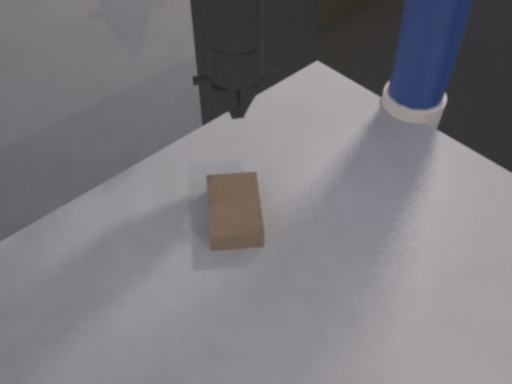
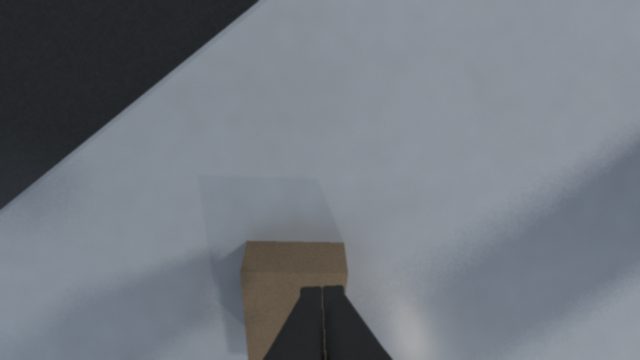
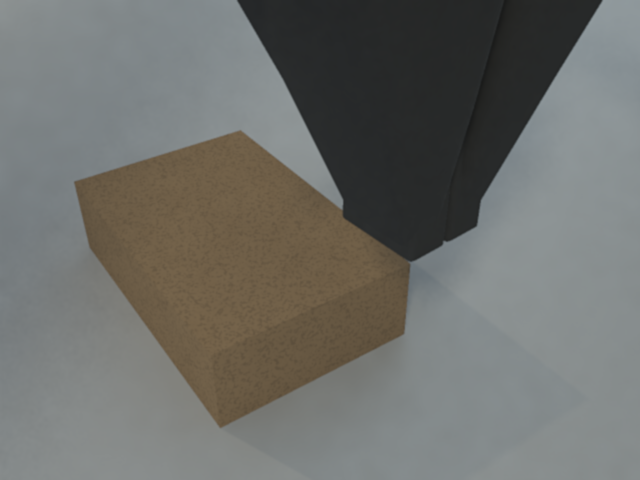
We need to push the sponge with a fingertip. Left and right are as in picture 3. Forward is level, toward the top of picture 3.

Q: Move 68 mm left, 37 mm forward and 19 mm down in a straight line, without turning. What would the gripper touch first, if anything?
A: Nothing
